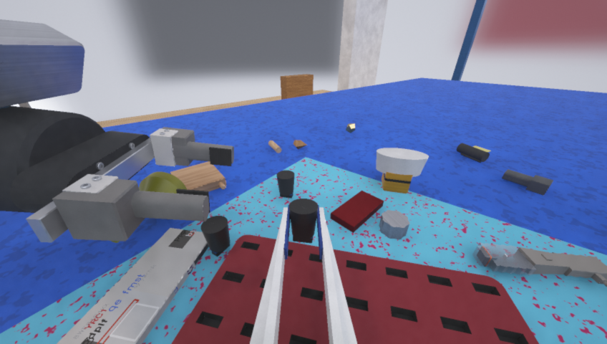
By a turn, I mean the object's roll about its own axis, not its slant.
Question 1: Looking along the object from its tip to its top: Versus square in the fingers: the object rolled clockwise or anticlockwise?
anticlockwise
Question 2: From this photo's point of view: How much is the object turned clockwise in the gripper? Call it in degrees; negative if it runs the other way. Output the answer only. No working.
9
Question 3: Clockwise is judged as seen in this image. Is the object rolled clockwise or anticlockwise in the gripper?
clockwise
